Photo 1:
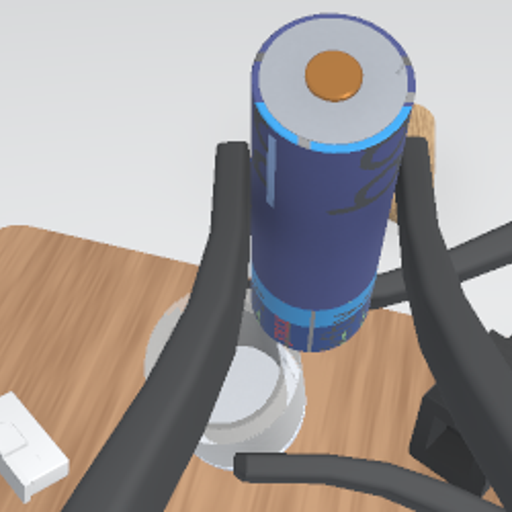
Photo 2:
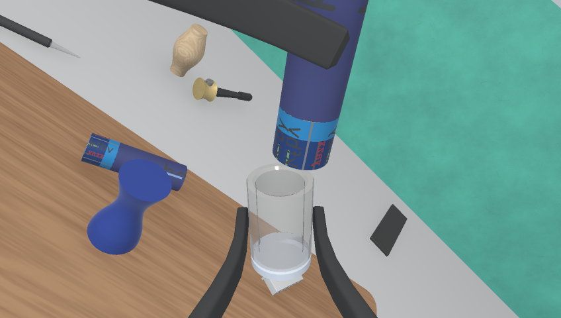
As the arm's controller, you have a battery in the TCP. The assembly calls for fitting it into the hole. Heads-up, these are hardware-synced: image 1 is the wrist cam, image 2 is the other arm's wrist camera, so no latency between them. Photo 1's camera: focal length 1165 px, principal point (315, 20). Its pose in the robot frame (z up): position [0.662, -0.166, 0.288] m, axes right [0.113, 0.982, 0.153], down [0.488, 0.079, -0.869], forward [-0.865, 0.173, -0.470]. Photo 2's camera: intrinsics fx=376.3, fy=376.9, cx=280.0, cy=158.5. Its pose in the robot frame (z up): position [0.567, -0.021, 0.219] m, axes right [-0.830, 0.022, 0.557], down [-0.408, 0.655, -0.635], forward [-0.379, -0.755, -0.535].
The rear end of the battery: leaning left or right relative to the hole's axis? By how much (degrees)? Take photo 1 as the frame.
Right, 3°
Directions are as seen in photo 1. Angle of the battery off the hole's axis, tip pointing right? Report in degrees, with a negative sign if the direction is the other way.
-3
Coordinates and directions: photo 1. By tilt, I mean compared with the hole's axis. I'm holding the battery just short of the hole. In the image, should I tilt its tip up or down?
Up
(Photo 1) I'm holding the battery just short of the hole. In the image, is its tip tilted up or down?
Down
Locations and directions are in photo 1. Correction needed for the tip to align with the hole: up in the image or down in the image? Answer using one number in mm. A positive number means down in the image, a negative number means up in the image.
7.5
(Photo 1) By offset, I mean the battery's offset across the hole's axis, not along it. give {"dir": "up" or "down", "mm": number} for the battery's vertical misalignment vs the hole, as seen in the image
{"dir": "up", "mm": 7.5}
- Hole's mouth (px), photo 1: (222, 362)
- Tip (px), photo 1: (310, 294)
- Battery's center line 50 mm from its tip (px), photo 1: (325, 155)
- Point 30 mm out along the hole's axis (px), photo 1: (206, 327)
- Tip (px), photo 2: (300, 154)
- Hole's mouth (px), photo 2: (280, 179)
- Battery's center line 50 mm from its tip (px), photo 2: (328, 13)
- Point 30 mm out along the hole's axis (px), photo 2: (279, 116)
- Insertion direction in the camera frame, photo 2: [0.01, 0.87, 0.49]
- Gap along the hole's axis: 21.6 mm
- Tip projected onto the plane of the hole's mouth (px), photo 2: (299, 202)
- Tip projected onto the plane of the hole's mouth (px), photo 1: (312, 321)
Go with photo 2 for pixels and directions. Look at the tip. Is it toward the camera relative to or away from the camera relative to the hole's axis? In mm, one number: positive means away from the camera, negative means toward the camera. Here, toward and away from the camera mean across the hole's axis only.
-16.8
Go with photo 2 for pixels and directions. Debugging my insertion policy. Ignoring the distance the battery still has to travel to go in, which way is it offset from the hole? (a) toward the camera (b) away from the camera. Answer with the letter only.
a
